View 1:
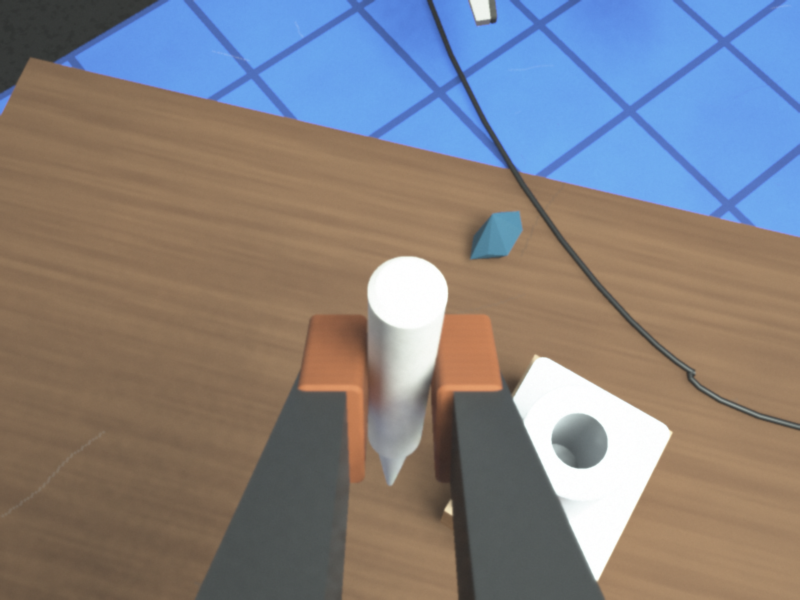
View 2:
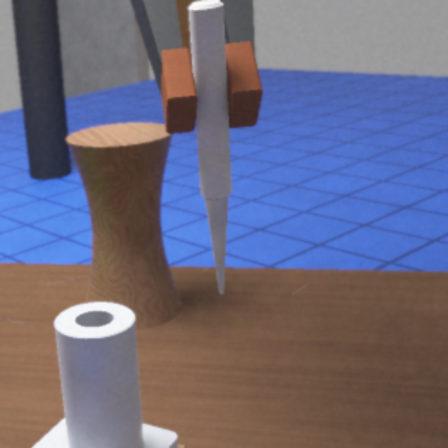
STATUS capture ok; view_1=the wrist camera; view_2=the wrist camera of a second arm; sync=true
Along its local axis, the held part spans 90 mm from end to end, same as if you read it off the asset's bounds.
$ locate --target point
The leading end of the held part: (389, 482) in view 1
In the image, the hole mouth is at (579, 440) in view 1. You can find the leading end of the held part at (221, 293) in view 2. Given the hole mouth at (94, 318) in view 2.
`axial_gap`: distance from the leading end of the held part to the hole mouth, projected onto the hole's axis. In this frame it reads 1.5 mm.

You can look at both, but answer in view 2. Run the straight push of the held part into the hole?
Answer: Not yet. Tilt the held part's top 5° farther from the camera, pivoting on its bottom. Shift the held part 40 mm left and 12 mm closer to the camera. Then slide it straight in.
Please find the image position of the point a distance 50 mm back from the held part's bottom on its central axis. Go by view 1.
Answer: (397, 403)
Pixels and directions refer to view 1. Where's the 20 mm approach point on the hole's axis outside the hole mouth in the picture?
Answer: (599, 419)
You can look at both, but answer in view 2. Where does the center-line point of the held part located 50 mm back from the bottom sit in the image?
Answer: (213, 143)
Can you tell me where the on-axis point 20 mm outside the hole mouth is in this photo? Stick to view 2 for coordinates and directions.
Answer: (89, 259)
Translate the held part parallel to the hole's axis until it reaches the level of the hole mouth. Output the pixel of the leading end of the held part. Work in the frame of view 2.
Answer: (221, 297)
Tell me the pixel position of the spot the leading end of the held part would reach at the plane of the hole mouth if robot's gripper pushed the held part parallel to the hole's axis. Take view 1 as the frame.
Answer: (390, 483)
